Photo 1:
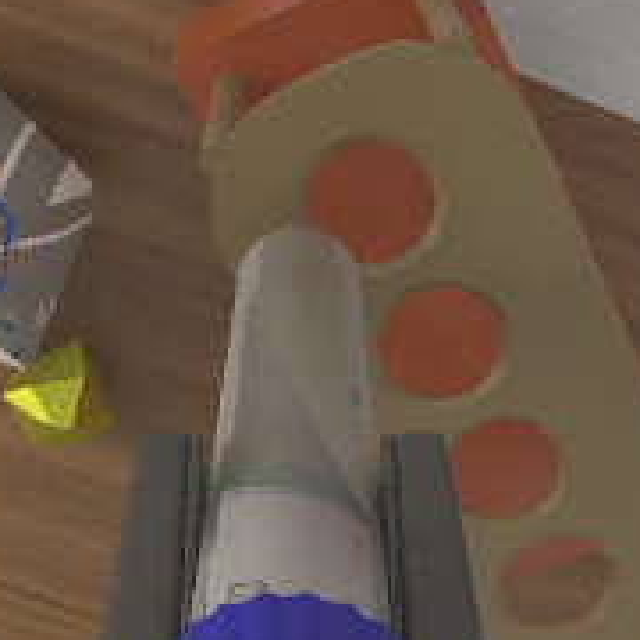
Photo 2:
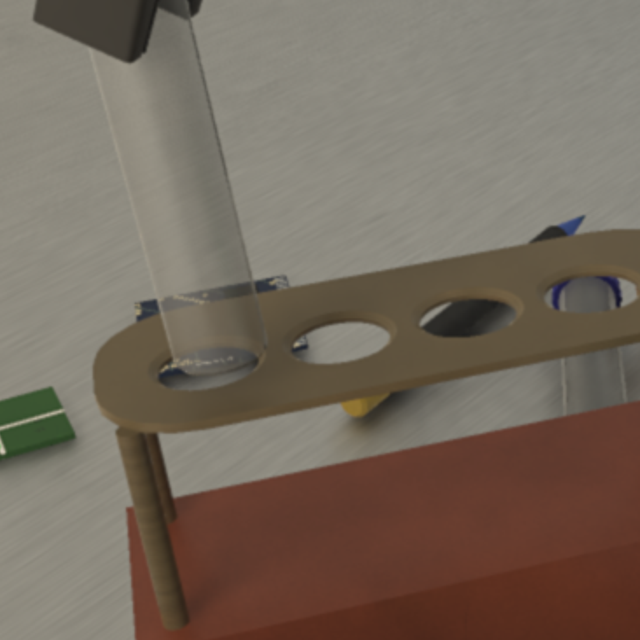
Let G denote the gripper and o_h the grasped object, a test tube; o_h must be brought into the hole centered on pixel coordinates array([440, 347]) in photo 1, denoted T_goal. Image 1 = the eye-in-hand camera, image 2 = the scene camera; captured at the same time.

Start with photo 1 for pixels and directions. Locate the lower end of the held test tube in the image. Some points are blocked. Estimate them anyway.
(298, 279)
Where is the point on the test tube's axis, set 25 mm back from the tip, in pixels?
(296, 352)
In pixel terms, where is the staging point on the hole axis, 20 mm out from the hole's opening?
(455, 411)
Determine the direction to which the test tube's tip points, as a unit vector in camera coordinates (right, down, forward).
[0.01, -0.30, 0.95]
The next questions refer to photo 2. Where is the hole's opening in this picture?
(339, 336)
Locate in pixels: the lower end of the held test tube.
(222, 355)
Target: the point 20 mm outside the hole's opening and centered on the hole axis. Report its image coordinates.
(323, 239)
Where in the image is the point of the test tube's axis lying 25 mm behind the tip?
(189, 226)
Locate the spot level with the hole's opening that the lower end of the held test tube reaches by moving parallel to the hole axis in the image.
(229, 389)
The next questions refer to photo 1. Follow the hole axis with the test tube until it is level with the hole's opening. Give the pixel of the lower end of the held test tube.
(298, 260)
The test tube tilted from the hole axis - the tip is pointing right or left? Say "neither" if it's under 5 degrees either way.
neither
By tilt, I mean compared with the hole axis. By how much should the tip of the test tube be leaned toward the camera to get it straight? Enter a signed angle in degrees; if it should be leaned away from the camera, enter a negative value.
2°
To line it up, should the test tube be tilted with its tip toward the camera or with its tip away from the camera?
Tilt it 2° with its tip toward the camera.
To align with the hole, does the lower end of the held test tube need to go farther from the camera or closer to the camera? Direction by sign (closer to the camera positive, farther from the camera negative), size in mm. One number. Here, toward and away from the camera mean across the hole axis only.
-16.9
